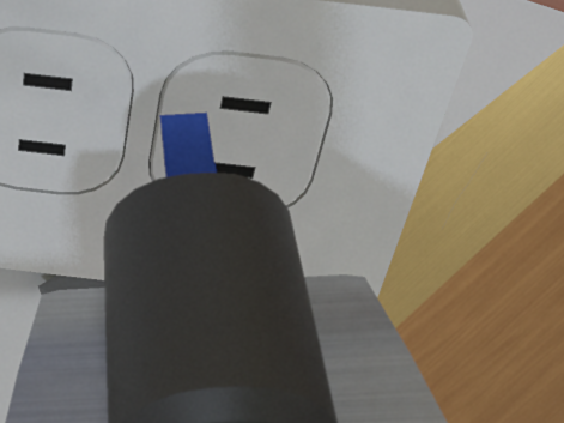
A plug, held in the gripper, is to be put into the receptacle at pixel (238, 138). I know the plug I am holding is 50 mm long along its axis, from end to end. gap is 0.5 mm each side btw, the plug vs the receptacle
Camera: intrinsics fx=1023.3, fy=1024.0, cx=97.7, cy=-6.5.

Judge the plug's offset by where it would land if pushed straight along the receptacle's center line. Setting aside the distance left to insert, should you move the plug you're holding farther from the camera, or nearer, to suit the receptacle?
Farther
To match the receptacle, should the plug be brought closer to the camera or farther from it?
Farther
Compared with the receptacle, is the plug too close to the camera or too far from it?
Too close
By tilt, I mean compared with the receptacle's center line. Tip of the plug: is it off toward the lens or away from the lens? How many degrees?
Toward the lens, 2°
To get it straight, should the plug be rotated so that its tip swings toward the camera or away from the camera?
Away from the camera
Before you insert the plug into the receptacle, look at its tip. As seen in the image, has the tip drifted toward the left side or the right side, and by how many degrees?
The left side, 4 degrees
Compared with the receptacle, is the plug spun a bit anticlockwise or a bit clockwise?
anticlockwise
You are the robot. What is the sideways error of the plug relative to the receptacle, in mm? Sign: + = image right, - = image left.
-7.7 mm
